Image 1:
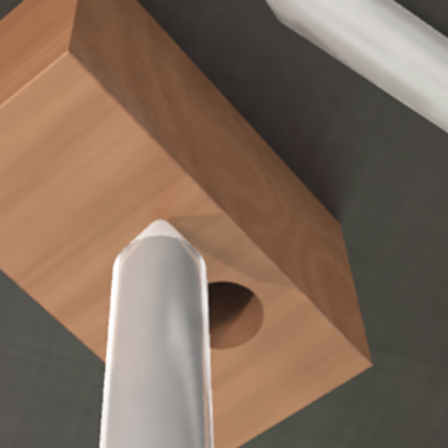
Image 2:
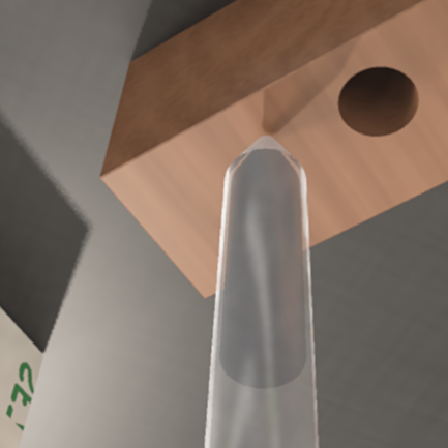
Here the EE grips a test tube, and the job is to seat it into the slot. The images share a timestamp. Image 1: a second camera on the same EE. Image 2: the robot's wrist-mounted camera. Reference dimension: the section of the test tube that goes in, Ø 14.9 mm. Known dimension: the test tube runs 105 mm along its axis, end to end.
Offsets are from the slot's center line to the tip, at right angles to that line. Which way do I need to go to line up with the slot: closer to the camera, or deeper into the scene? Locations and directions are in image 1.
Deeper into the scene.
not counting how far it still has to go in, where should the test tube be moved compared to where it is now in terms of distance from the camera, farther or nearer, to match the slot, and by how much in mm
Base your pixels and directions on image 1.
farther, 20.4 mm
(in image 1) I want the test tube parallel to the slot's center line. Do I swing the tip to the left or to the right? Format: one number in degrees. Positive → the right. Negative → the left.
0
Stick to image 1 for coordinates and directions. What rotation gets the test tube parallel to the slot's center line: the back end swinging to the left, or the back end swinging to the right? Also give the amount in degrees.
0 degrees
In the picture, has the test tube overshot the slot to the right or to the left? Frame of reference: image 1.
It has overshot to the left.
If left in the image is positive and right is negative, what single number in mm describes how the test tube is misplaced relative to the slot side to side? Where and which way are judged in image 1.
+10.3 mm
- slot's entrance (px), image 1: (221, 315)
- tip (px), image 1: (160, 229)
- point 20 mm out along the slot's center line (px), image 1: (225, 388)
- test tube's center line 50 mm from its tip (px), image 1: (157, 430)
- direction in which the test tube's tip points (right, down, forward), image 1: [0.00, -0.54, 0.84]
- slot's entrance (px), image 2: (378, 102)
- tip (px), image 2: (266, 143)
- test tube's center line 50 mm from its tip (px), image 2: (263, 320)
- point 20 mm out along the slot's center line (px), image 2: (388, 159)
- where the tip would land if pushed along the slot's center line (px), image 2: (266, 137)
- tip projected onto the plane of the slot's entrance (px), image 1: (160, 222)
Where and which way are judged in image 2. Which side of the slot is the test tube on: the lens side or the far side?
the far side
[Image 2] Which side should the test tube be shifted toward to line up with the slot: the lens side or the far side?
the lens side
